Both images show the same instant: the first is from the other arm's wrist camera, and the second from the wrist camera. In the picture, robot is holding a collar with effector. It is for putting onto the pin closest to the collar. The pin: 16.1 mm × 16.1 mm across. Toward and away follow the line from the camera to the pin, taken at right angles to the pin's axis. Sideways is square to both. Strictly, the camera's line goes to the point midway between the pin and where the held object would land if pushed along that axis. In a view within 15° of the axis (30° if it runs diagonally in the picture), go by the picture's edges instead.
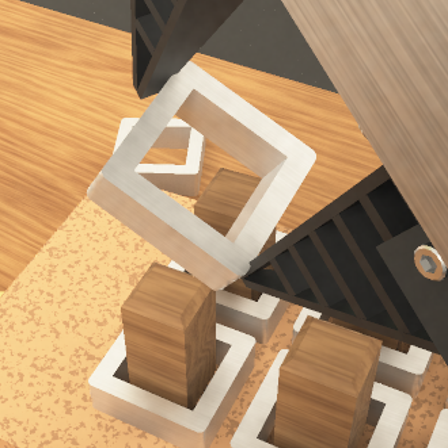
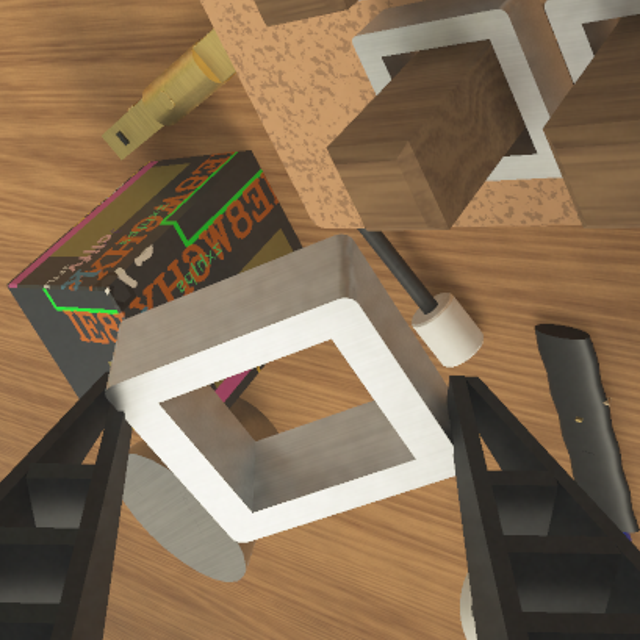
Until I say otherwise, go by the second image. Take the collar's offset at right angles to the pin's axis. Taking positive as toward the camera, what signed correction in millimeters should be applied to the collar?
-5 mm
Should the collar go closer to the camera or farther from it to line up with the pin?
Farther
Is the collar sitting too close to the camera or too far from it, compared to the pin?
Too close
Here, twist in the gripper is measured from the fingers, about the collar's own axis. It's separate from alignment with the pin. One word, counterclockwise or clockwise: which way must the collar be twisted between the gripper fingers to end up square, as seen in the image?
clockwise
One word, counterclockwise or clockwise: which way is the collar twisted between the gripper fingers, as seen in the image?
counterclockwise
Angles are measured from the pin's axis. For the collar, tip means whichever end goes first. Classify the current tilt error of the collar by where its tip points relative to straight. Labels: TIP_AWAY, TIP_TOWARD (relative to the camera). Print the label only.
TIP_AWAY
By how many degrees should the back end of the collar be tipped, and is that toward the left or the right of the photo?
27°, toward the left.
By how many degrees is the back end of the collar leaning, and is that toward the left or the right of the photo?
27°, toward the right.
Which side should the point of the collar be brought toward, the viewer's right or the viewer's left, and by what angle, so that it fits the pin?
The viewer's right, 27°
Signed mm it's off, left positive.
-5 mm
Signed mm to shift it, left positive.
5 mm
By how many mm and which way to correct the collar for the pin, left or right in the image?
5 mm left
